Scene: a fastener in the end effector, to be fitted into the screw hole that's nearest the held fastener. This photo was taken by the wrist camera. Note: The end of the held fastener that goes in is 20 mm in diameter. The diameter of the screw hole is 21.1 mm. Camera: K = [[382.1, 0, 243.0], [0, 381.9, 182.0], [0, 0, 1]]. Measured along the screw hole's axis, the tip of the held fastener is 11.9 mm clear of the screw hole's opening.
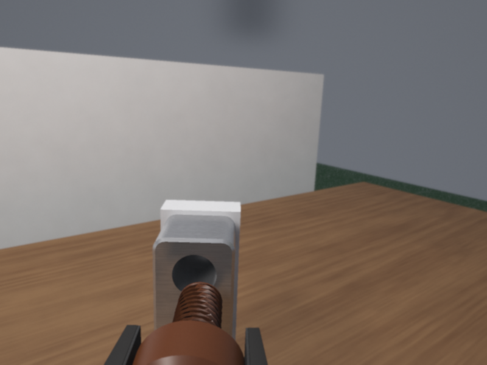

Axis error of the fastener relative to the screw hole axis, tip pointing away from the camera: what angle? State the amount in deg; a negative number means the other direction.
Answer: -2

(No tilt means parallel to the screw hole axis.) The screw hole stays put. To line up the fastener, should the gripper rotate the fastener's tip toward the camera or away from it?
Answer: Rotate the tip 2° away from the camera.

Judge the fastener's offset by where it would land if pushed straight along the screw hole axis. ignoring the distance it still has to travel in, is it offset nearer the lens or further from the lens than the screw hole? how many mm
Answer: further from the lens, 5.3 mm

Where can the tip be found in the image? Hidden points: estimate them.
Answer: (200, 300)

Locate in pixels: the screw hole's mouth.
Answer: (194, 275)

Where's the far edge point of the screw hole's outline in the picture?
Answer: (190, 295)

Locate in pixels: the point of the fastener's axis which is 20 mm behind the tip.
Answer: (196, 329)

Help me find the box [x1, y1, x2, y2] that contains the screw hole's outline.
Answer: [172, 254, 216, 295]

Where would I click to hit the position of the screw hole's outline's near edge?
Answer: (198, 255)

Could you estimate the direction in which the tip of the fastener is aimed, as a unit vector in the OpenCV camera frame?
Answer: [-0.02, -0.27, 0.96]

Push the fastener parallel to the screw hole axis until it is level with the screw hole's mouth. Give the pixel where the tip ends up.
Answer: (202, 287)
